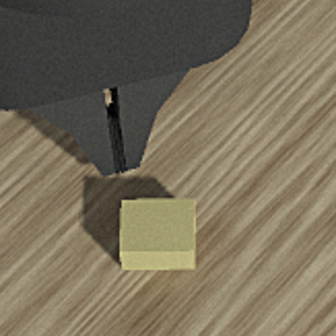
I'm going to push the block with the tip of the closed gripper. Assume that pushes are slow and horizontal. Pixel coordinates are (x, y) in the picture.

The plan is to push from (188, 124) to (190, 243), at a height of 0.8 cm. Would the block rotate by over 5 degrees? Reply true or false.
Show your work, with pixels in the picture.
In the picture, it goes mostly down.
The center of mass is at (158, 234).
The push's line passes right of the center of mass.
Pushing down, right of the center of mass, turns it clockwise.
Answer: true
